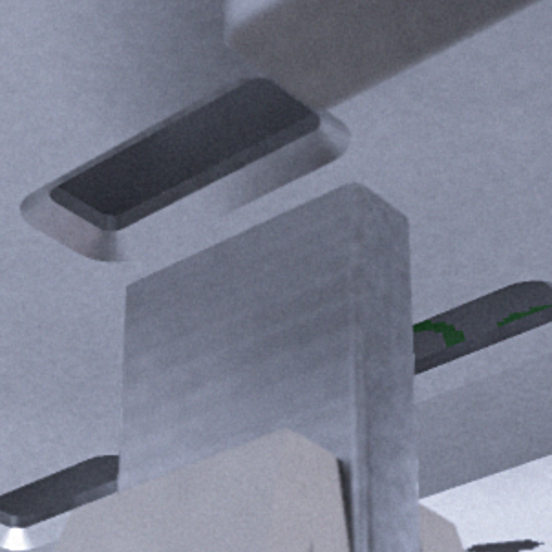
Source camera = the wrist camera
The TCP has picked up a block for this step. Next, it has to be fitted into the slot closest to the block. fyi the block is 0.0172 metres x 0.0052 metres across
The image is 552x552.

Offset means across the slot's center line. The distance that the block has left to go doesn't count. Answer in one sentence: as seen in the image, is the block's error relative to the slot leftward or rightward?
Its error is rightward.
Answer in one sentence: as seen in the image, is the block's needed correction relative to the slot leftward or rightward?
Its needed correction is leftward.
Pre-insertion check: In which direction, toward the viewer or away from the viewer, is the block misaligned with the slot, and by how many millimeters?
Toward the viewer, 2.3 mm
